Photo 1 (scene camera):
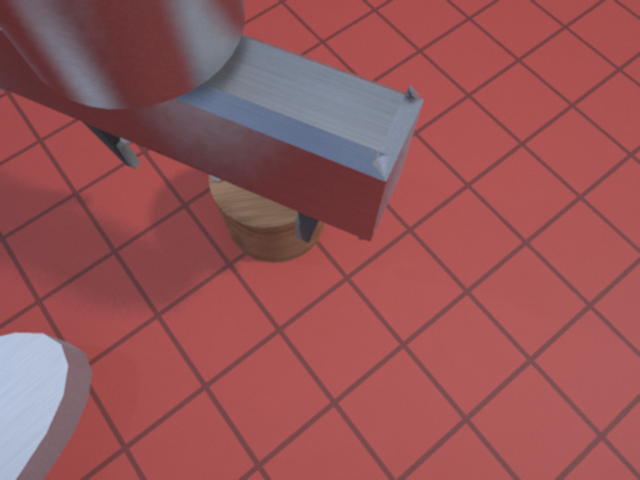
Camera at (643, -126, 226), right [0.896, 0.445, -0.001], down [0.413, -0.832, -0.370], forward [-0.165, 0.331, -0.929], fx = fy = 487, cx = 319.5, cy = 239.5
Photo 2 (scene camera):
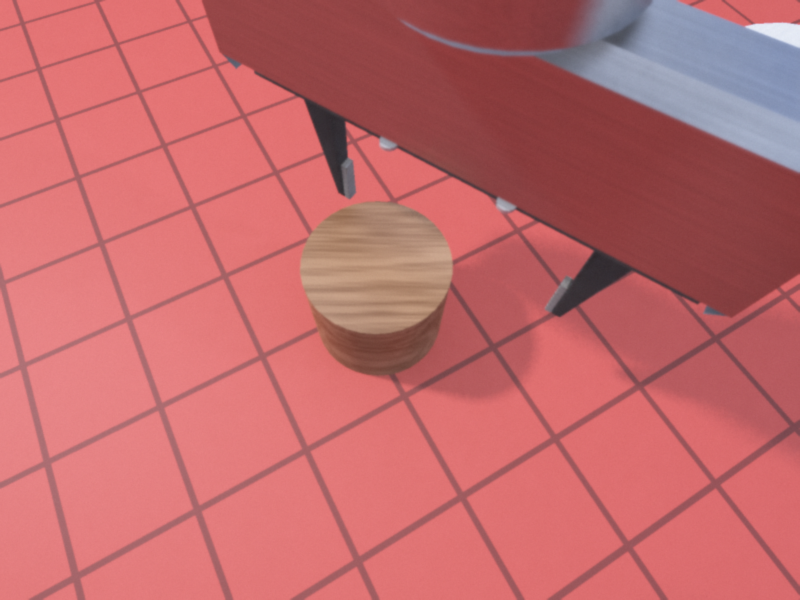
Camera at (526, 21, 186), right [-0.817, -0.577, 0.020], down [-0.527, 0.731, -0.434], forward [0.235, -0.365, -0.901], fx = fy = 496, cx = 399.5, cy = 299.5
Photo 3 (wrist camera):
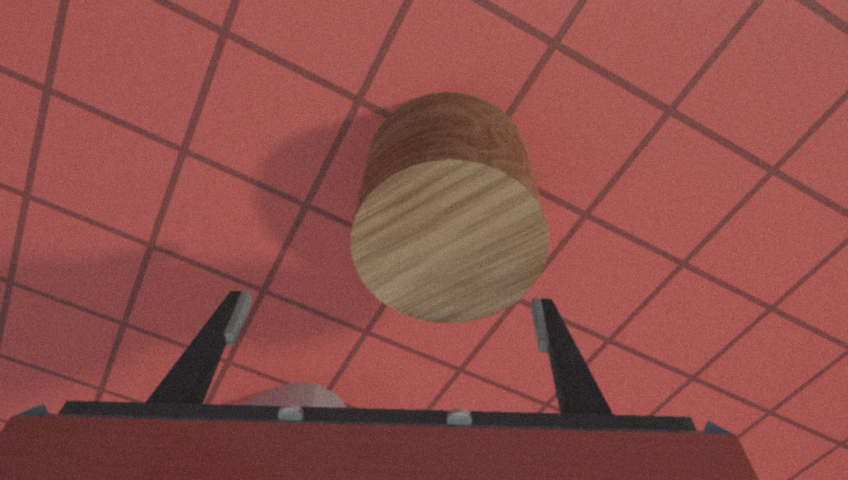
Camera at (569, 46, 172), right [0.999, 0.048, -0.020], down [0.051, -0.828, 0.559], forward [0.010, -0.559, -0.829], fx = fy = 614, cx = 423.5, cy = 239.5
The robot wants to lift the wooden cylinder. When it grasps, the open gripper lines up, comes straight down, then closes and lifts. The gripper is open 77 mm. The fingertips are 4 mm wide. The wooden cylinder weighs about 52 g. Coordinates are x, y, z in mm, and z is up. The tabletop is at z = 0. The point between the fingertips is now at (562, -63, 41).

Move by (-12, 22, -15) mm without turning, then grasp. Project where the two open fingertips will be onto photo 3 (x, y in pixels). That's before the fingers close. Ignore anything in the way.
(213, 196) and (493, 203)

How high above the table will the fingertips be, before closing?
26 mm

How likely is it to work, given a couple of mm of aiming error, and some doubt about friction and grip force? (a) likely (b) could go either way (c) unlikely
c

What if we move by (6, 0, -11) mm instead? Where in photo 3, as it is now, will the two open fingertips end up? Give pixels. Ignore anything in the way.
(282, 272) and (547, 278)

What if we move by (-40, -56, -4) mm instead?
(153, 414) and (385, 421)
